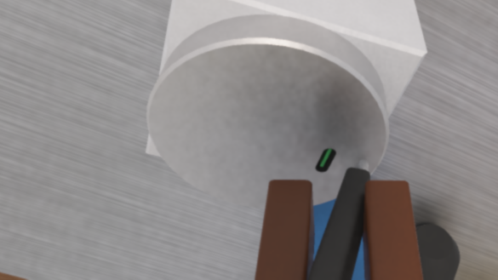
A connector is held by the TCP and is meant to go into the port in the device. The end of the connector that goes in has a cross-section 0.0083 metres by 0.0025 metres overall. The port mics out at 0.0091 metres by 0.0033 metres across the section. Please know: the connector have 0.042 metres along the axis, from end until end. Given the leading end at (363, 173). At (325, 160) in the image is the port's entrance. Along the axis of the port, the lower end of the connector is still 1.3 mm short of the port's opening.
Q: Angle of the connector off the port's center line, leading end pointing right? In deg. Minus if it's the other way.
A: 13
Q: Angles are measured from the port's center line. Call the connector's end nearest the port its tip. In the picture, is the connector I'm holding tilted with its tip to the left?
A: No
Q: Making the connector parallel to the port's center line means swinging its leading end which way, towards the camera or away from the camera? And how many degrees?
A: towards, 16°
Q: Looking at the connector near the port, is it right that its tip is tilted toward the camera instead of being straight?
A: No
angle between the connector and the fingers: 20°
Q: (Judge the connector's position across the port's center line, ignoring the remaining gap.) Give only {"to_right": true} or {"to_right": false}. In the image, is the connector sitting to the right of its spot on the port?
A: {"to_right": true}
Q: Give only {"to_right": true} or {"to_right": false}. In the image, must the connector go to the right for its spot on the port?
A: {"to_right": false}
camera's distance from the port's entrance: 11.7 cm
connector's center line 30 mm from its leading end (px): (334, 270)
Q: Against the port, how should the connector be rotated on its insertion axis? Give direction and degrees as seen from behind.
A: Clockwise 20°
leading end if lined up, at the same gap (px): (325, 164)
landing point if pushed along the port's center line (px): (362, 169)
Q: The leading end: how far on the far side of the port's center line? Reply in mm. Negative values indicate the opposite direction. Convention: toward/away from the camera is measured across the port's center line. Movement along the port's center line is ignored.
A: 3.3
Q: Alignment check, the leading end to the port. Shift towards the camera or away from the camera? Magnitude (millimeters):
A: towards, 3.3 mm
